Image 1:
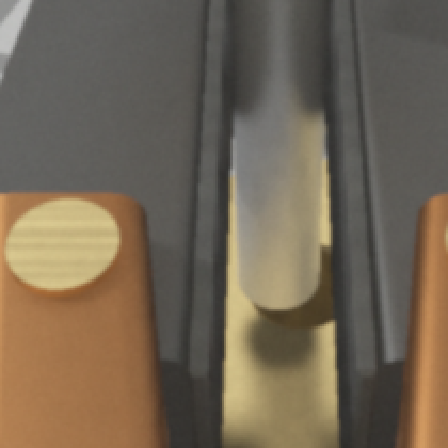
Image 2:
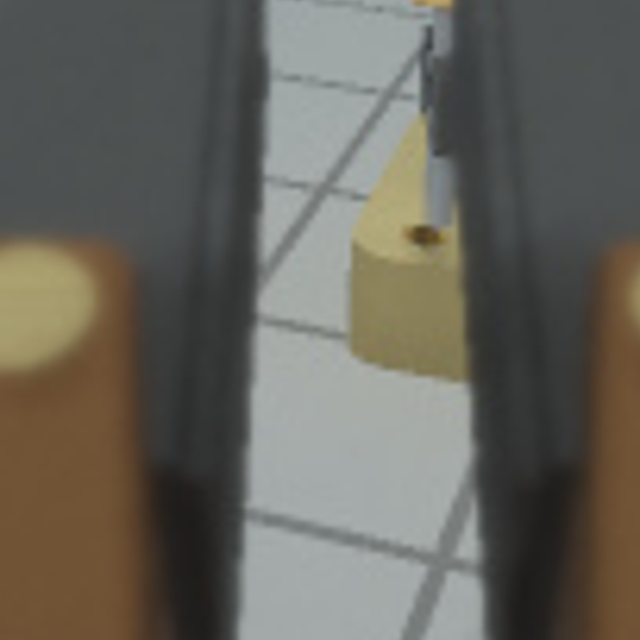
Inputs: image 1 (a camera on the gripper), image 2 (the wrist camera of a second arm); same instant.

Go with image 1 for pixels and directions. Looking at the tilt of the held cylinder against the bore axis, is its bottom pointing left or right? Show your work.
Bottom at [278, 275]
20 mm back along its center line: [279, 81]
If it were straight, that would be at [268, 82]
The difference has a component of 10.8 px right
At about 15.63 px/mm, that's 10.8 / 15.63 = 0.7 mm
Its top leans asin(0.7 / 20) = 2° that way, so its bottom points left
=> left
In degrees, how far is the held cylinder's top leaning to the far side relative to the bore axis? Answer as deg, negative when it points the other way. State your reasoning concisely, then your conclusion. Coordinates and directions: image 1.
Bottom at [278, 275]
20 mm back along its center line: [279, 81]
If it were straight, that would be at [268, 82]
The difference has a component of 0.9 px to the far side
At about 10.93 px/mm, that's 0.9 / 10.93 = 0.1 mm
Its top leans asin(0.1 / 20) = 0° that way
=> 0
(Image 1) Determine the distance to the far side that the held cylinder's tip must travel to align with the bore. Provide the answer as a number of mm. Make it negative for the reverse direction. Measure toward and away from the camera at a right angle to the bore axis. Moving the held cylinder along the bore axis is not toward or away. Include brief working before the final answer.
Image 1: bottom at [278, 275], bore at [301, 283]
Image 2: bottom at [439, 220], bore at [424, 235]
Let g be the gap along the axis, d the offset away from image 1's camera, and s the offset to the right in image 1
s ≈ -1.7 mm
In image 1 it looks 0.6 mm out along the axis: 0.6 g + 0.8 d + 0.01 s = 0.6
In image 2 it looks 2.7 mm out along the axis: 0.87 g - 0.08 d + 0.48 s = 2.7
Solving: g = 3.8 mm, d = -2.1 mm
=> +2.1
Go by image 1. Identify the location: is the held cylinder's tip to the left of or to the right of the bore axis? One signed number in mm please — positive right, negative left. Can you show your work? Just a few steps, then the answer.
Bottom at [278, 275], bore at [301, 283]
Gap along the axis ≈ 3.9 mm
Pushed straight in, it lands at [279, 307]
Its miss has a component of 22.6 px left
Scale that way ≈ 13.01 px/mm
Offset = 22.6 / 13.01 = 1.7 mm
=> -1.7
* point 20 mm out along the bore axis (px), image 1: [295, 101]
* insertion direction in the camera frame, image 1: [0.03, 0.76, 0.65]
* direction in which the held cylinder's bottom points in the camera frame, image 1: [0.00, 0.77, 0.64]
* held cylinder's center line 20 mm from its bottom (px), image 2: [445, 117]
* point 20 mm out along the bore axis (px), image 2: [431, 134]
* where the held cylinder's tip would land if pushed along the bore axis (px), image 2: [437, 239]
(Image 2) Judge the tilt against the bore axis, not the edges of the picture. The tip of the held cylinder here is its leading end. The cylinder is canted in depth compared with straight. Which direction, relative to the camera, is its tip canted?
Toward the camera
